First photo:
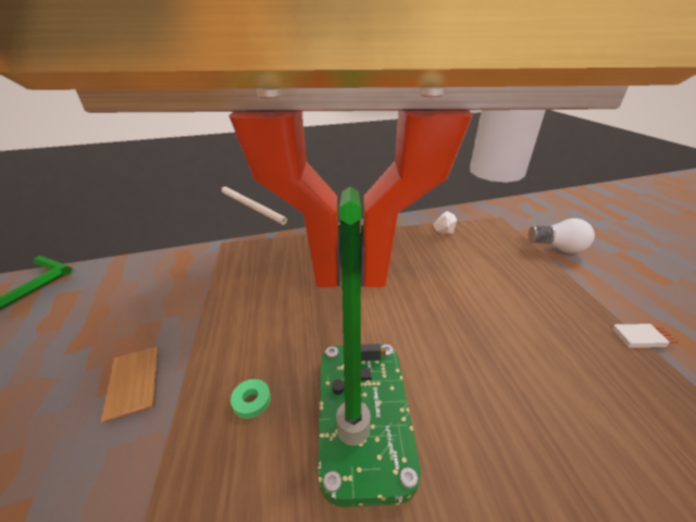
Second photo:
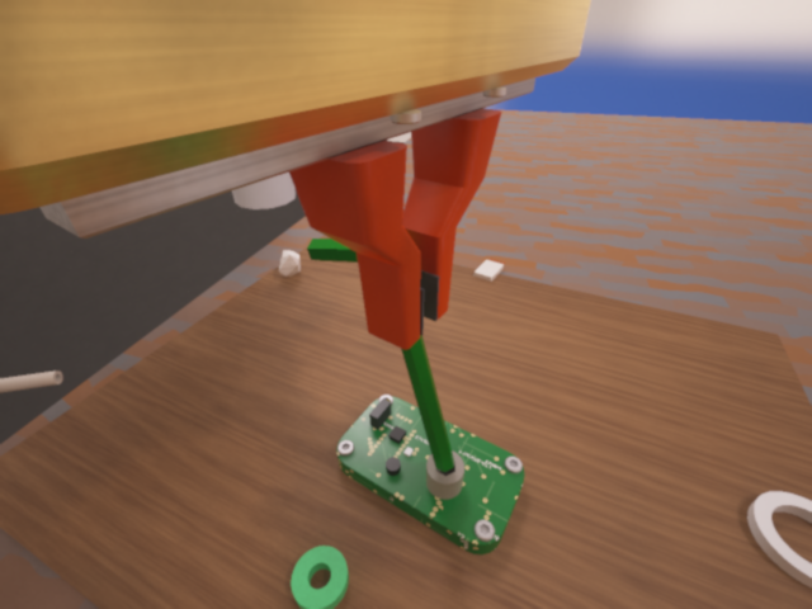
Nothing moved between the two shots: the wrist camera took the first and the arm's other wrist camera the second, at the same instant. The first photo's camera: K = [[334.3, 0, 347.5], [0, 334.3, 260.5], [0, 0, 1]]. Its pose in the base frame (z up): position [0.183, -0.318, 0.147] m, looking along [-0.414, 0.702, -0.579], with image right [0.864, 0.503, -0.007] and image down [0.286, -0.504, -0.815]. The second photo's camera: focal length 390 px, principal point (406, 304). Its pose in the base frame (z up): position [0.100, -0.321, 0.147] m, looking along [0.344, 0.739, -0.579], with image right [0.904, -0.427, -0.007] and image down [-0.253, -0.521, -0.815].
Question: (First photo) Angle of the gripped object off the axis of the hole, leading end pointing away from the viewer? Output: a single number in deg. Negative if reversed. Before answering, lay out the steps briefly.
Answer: If it were straight, the gripped object would be seen about 30° from end-on
It's seen about 46° from end-on
Its tail end leans 46 - 30 = 16° away from the viewer, so its leading end points toward the viewer
Answer: -16

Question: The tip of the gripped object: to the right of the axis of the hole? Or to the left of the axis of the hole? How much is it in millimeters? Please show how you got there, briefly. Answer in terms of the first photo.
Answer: Leading end at (353, 414), hole at (353, 415)
Gap along the axis ≈ 1.0 mm
Pushed straight in, it lands at (353, 415)
Its miss has a component of 0.2 px to the left
Scale that way ≈ 2.48 px/mm
Offset = 0.2 / 2.48 = 0.1 mm
Answer: 0.1 mm left

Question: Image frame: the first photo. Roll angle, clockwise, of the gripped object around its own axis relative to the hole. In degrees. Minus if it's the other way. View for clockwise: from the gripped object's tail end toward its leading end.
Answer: 3
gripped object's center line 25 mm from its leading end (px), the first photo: (352, 361)
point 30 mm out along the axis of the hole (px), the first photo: (353, 368)
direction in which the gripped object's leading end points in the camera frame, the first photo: [0.02, 0.94, 0.34]
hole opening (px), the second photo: (445, 465)
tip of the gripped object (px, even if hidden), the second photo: (445, 464)
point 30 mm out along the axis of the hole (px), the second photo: (450, 411)
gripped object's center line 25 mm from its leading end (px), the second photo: (431, 412)
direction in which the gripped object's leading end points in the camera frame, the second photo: [0.23, 0.87, 0.44]
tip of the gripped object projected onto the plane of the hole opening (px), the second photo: (445, 465)

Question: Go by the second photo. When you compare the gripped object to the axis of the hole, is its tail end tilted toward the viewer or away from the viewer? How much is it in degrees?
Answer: 6° away

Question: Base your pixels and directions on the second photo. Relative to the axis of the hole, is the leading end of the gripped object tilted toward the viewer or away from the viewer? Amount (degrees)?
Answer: 6° toward
